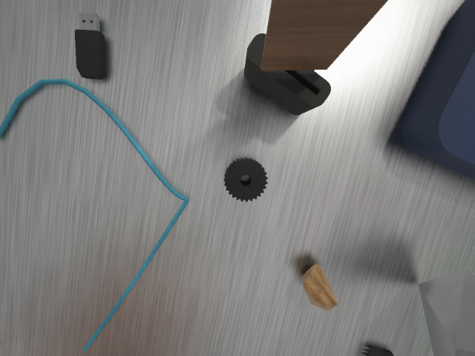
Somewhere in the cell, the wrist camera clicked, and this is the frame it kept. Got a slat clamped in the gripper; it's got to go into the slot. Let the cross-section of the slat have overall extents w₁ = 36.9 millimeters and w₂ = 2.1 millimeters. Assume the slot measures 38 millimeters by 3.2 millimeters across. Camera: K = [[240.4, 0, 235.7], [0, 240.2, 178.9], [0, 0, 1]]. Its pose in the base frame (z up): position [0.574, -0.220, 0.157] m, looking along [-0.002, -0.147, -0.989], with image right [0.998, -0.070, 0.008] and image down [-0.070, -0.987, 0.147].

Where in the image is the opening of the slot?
(293, 73)

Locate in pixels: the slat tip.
(293, 68)

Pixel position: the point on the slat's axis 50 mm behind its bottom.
(321, 15)

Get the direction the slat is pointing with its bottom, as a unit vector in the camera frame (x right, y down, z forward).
[0.04, -0.07, 1.00]

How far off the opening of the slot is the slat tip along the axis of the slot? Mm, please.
4.1 mm

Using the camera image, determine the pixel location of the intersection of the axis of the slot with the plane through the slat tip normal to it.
(294, 70)

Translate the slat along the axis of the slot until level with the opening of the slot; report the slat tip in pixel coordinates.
(291, 70)

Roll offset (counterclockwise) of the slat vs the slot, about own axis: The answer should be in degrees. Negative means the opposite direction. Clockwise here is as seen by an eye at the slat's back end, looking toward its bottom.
35

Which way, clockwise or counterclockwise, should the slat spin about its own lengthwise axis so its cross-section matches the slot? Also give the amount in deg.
clockwise, 35°

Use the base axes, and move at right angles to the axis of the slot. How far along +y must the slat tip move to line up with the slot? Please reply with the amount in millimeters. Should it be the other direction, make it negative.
-1.2

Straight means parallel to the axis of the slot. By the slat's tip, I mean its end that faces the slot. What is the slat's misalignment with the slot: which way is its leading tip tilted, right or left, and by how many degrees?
Right, 3 degrees

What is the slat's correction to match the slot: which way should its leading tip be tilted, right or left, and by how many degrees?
Left, 3 degrees

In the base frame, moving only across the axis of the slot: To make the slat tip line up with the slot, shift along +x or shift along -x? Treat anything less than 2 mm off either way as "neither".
neither

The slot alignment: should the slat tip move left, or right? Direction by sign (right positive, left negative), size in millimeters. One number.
0.8

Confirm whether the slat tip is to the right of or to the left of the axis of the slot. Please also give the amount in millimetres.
left, 0.8 mm

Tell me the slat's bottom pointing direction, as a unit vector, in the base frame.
[0.04, -0.08, -1.00]

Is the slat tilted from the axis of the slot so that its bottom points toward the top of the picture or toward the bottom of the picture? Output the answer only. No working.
down

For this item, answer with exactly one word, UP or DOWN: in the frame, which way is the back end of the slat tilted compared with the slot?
UP

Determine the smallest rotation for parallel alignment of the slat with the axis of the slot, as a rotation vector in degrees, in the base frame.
[4, 2, 0]
